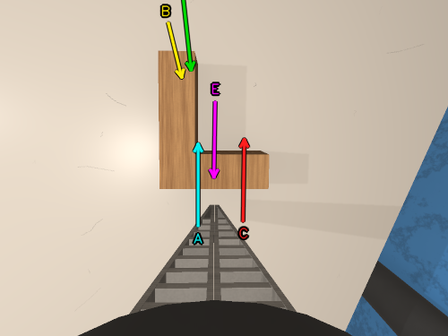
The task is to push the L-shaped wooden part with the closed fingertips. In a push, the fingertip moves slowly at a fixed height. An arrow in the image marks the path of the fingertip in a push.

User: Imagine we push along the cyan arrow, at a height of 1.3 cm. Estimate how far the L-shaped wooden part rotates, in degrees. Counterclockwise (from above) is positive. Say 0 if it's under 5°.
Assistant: 0
